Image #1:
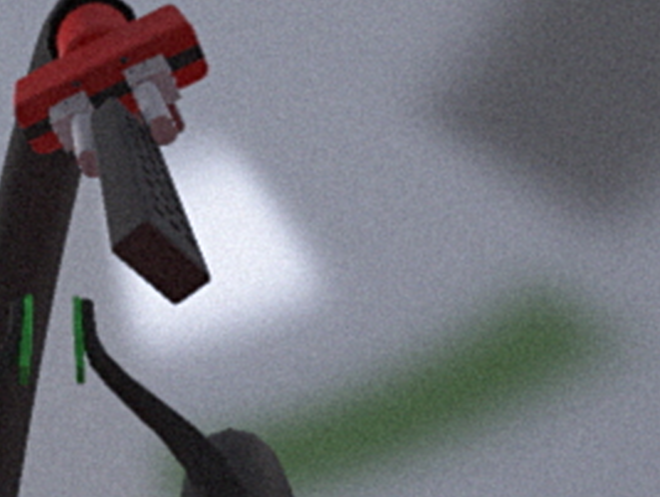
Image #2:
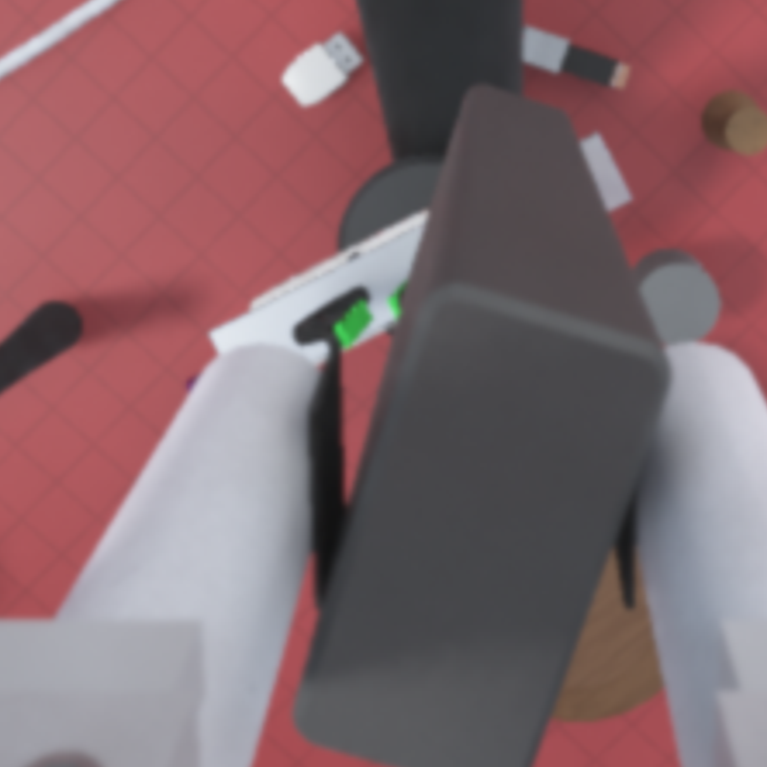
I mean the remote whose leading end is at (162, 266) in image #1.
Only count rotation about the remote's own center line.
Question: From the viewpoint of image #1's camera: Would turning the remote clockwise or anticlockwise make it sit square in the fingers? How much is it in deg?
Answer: 18° clockwise
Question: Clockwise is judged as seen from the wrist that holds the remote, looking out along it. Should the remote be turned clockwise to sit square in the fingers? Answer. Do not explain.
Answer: no
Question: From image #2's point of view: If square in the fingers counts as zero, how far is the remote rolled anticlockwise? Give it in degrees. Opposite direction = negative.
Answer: -18
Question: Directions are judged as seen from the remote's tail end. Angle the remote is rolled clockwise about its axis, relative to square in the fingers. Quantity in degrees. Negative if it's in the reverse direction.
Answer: 18
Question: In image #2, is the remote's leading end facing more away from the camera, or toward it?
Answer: away
